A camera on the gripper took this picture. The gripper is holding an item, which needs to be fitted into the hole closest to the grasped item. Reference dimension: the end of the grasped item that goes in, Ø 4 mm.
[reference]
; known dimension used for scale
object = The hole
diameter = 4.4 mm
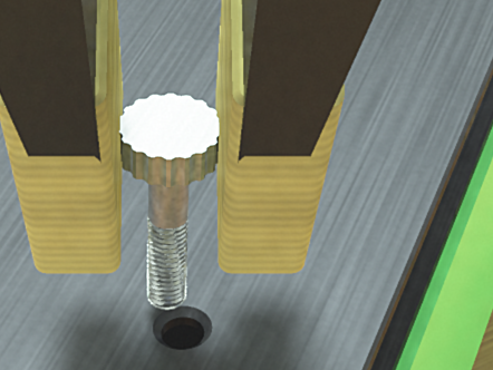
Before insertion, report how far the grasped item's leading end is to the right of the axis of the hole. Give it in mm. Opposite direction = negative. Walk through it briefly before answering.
Leading end at (166, 297), hole at (182, 327)
Gap along the axis ≈ 1.7 mm
Pushed straight in, it lands at (167, 308)
Its miss has a component of 13.9 px to the left
Scale that way ≈ 9.83 px/mm
Offset = 13.9 / 9.83 = 1.4 mm
=> -1.4

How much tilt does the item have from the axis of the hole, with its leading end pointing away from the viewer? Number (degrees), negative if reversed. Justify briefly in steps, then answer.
If it were straight, the item would be seen about 44° from end-on
It's seen about 45° from end-on
Its back end leans 45 - 44 = 1° away from the viewer, so its leading end points toward the viewer
=> -1

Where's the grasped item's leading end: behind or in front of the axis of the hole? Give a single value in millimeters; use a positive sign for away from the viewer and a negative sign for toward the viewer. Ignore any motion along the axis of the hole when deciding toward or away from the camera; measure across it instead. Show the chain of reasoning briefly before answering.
Leading end at (166, 297), hole at (182, 327)
Gap along the axis ≈ 1.7 mm
Pushed straight in, it lands at (167, 308)
Its miss has a component of 19.8 px away from the viewer
Scale that way ≈ 7.19 px/mm
Offset = 19.8 / 7.19 = 2.8 mm
=> +2.8

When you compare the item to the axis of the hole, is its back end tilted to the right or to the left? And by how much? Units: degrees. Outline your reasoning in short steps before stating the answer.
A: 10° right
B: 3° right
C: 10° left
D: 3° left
Leading end at (166, 297)
20 mm back along its center line: (169, 142)
If it were straight, that would be at (156, 146)
The difference has a component of 13.1 px to the right
At about 10.89 px/mm, that's 13.1 / 10.89 = 1.2 mm
Its back end leans asin(1.2 / 20) = 3° that way, so its leading end points to the left
=> B

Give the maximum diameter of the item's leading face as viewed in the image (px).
39 px

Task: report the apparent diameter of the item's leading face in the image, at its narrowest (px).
27 px

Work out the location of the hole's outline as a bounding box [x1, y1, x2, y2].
[160, 311, 204, 343]

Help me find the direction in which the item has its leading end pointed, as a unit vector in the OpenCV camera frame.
[-0.02, 0.72, 0.69]

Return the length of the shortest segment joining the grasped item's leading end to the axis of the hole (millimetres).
3.1 mm
